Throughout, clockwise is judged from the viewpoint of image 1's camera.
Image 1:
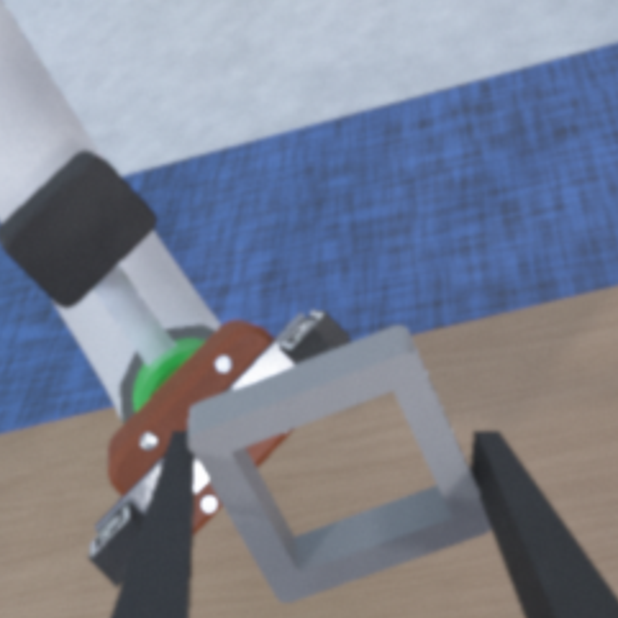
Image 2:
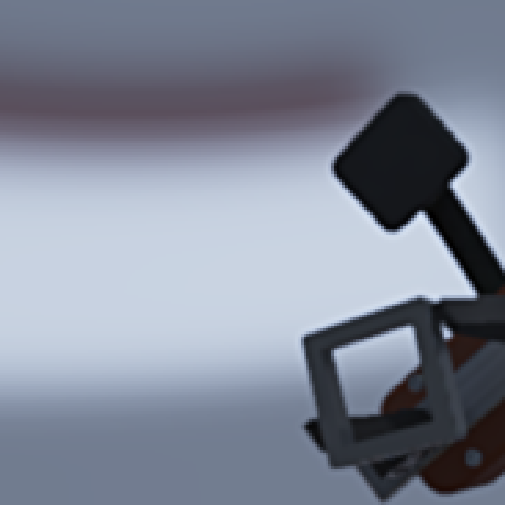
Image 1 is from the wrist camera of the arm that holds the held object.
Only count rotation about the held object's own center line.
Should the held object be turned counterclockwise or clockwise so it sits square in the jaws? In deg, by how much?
clockwise, 25 deg
